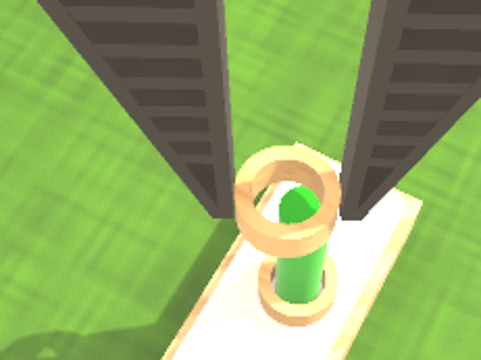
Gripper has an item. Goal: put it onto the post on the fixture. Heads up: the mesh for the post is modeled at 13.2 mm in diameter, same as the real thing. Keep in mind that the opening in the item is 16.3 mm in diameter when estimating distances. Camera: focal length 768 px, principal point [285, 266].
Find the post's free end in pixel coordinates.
[306, 209]
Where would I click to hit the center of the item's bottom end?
[286, 212]
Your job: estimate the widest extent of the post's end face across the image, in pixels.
55 px
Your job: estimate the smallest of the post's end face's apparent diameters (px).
49 px
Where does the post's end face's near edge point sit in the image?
[304, 234]
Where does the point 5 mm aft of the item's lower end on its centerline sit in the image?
[286, 201]
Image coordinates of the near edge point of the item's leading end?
[281, 258]
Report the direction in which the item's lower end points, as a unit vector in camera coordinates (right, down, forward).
[-0.03, 0.40, 0.92]
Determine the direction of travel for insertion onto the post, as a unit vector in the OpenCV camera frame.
[-0.03, 0.39, 0.92]
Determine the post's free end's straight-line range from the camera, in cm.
18.3 cm
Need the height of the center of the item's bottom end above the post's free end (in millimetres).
5.2 mm
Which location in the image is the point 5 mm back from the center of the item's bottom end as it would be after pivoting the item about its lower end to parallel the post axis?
[286, 202]
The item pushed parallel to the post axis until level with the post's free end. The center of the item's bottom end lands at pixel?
[285, 222]
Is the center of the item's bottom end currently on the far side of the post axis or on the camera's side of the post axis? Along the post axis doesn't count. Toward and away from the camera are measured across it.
camera's side
